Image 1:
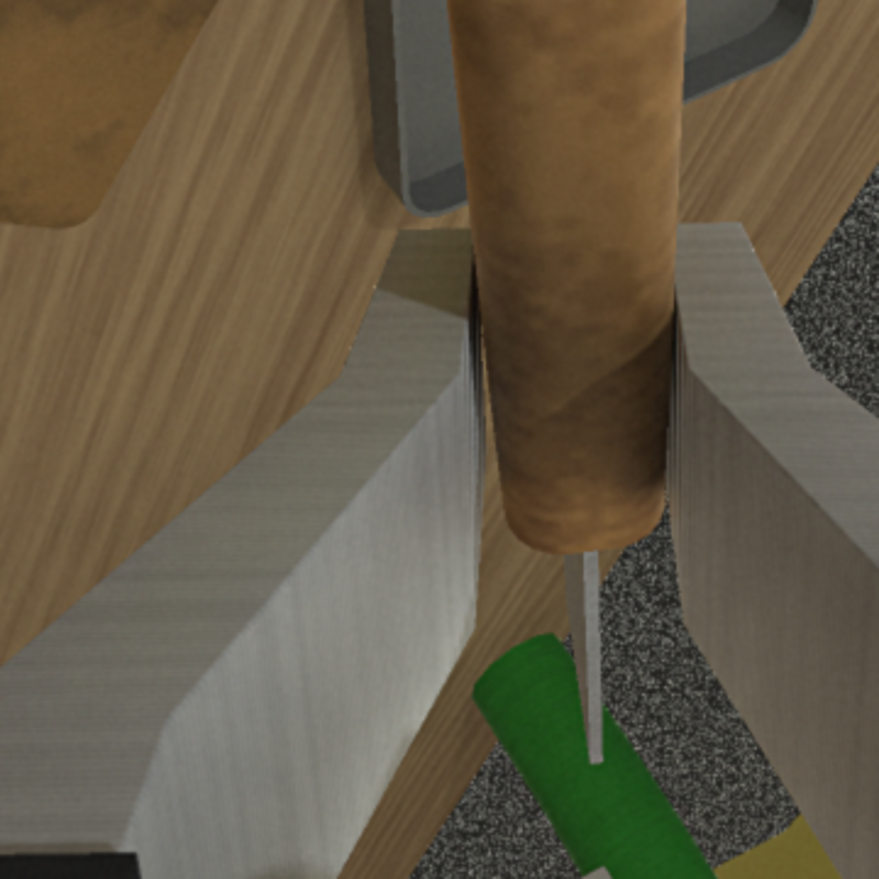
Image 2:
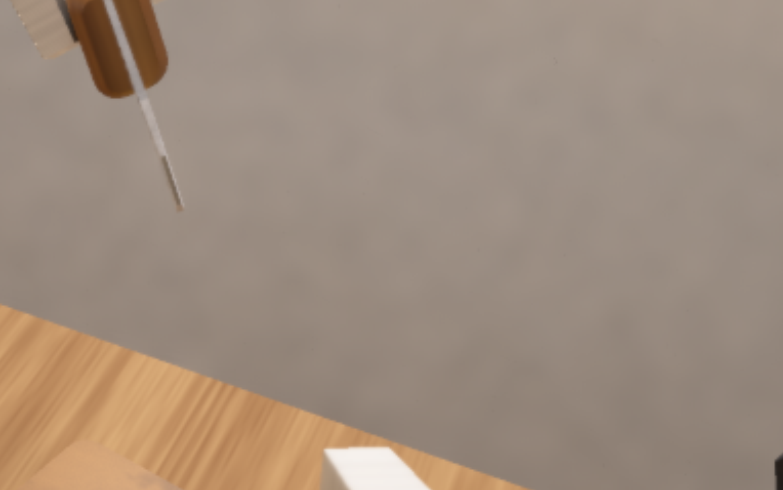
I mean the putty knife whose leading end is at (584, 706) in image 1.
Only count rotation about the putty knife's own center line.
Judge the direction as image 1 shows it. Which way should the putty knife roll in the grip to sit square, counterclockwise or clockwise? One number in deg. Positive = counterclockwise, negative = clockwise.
-7
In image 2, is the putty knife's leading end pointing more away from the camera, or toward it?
Toward
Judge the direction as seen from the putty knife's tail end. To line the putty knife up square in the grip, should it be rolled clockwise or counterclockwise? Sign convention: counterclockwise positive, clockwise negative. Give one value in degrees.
-7
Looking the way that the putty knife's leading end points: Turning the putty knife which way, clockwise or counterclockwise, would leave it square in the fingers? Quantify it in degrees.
Clockwise, 7°
